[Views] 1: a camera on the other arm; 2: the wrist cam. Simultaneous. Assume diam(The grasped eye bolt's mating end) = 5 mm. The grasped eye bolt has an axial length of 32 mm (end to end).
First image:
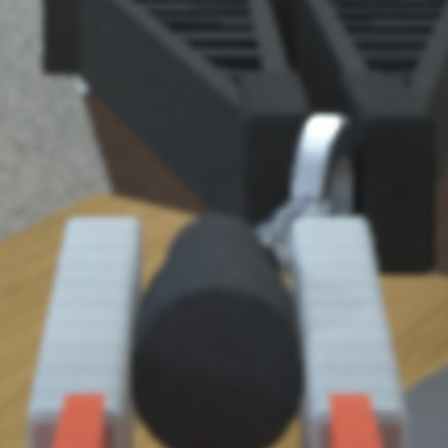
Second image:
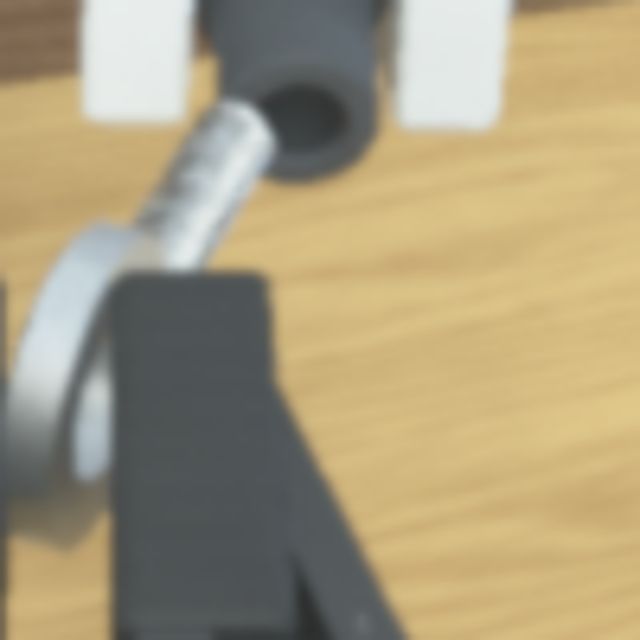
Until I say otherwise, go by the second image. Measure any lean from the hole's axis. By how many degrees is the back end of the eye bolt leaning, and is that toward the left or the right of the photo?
21°, toward the left.

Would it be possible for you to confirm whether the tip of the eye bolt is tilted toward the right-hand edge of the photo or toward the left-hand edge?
It is tilted toward the right-hand edge.
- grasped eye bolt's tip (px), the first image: [258, 264]
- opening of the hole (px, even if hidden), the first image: [217, 267]
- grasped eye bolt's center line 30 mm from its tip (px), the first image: [344, 182]
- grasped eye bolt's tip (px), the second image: [233, 136]
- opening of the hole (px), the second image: [298, 125]
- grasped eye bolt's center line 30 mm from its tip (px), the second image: [32, 472]
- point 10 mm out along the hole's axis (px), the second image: [305, 238]
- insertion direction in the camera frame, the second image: [0.02, -0.74, 0.68]
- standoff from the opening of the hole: 0.10 cm
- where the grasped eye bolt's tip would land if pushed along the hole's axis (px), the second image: [233, 125]
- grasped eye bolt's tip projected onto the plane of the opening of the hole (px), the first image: [258, 268]
